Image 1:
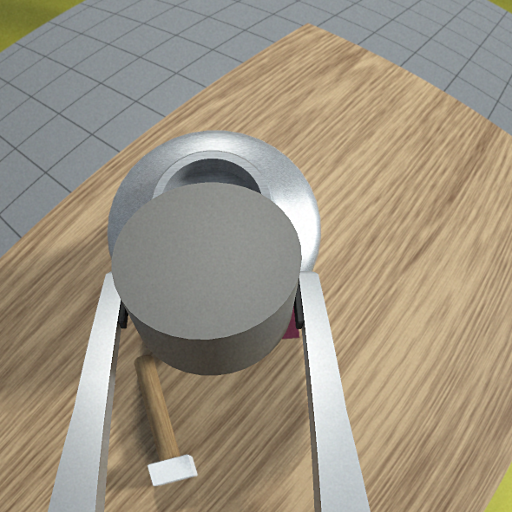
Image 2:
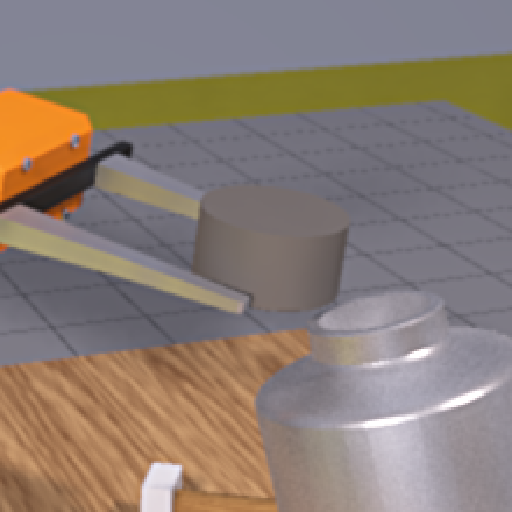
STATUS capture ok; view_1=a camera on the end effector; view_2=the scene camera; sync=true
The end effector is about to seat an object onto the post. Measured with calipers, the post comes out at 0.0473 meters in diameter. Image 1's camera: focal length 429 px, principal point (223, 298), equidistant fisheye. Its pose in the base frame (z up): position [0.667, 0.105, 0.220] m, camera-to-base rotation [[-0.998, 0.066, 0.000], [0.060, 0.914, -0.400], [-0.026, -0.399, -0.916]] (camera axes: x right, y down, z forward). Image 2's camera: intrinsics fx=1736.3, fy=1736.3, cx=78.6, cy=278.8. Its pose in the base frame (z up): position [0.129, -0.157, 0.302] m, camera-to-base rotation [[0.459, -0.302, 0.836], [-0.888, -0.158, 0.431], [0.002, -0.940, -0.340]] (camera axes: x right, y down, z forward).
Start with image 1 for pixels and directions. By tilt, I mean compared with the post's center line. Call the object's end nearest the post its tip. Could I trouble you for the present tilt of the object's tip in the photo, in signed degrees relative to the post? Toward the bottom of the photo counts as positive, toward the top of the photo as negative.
+21°

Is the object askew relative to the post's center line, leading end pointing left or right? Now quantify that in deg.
2° right

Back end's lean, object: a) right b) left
b

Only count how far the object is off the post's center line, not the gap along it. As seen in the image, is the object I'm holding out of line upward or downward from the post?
downward

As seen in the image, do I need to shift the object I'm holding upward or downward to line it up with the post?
upward

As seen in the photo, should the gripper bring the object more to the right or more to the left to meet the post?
It should bring it more to the left.
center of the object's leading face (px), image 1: (212, 299)
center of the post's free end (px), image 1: (211, 204)
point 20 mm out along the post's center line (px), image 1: (209, 182)
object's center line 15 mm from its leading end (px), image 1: (208, 275)
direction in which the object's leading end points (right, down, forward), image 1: [0.05, 0.49, 0.87]
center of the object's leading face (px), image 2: (264, 282)
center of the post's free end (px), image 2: (373, 311)
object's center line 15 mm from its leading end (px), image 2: (270, 242)
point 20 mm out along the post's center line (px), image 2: (362, 256)
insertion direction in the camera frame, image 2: [0.23, 0.95, 0.21]
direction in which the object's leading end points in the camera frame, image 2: [-0.10, 0.92, 0.37]
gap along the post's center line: 14 mm
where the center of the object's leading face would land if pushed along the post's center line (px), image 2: (272, 319)
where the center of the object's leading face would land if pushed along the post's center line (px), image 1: (213, 305)

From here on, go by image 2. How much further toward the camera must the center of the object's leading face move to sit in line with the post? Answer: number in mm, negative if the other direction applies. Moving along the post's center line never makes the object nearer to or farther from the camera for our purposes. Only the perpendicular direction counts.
17

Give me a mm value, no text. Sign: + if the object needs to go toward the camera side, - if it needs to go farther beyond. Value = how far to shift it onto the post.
17
